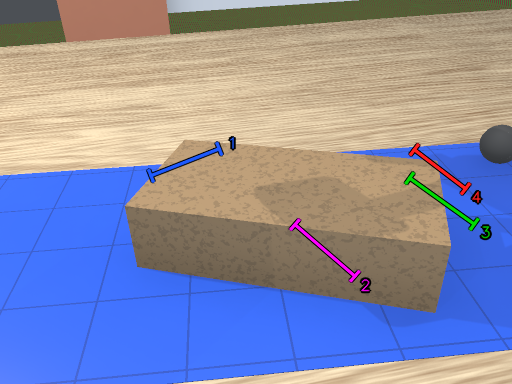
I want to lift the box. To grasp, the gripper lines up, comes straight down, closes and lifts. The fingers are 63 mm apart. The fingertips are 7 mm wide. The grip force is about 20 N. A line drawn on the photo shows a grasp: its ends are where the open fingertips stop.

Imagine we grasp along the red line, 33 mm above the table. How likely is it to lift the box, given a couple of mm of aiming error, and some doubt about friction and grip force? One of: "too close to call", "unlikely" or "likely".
unlikely
